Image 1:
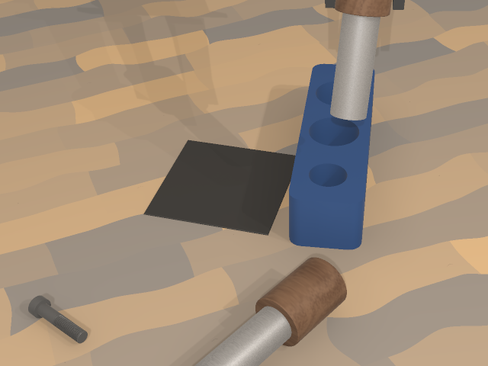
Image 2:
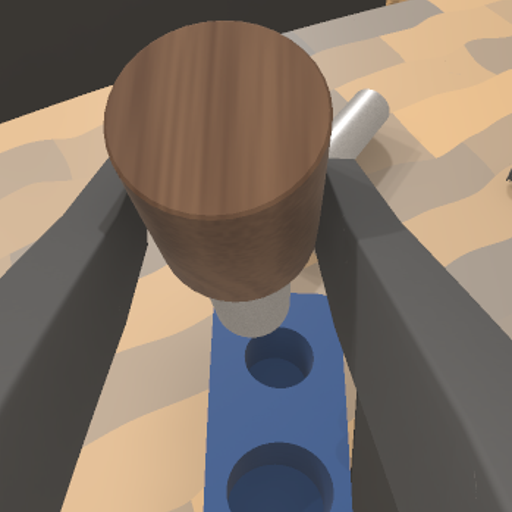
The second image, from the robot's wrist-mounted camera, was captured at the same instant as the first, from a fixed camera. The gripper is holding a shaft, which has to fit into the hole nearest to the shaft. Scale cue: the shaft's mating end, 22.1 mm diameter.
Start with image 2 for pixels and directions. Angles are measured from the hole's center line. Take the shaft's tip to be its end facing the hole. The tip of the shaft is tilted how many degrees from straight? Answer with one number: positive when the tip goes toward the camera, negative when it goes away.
-18°
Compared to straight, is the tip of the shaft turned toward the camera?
No
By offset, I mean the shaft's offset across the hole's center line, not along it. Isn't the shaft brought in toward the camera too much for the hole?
Yes
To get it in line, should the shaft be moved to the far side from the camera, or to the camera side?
To the far side from the camera, 5.0 mm.
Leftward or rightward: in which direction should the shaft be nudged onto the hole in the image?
Rightward
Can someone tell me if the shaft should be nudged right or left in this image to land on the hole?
It should be nudged right.
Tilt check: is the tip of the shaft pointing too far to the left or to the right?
right
